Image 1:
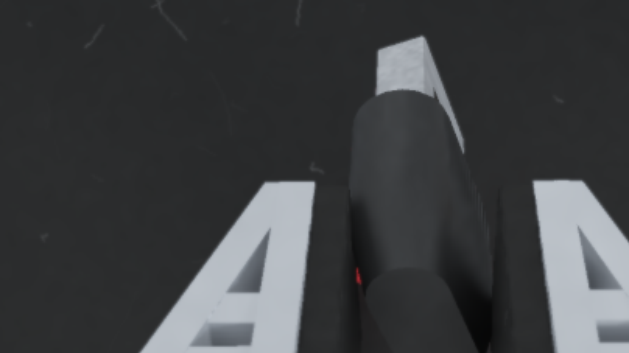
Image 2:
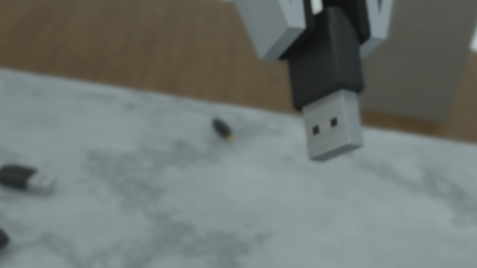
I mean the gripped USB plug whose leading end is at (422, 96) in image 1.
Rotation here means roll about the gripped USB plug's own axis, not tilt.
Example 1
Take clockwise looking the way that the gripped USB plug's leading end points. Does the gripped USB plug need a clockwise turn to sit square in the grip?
Yes
